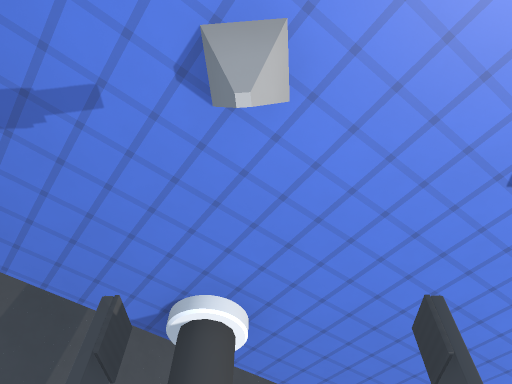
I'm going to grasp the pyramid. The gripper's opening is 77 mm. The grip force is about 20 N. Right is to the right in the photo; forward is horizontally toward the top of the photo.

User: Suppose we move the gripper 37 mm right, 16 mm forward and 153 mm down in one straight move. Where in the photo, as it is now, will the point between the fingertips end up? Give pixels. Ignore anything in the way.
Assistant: (332, 62)

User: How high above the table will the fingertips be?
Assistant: 35 mm

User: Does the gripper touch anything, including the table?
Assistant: Yes.

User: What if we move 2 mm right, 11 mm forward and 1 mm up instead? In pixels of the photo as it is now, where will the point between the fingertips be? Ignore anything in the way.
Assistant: (279, 288)

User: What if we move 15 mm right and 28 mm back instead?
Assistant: (315, 367)
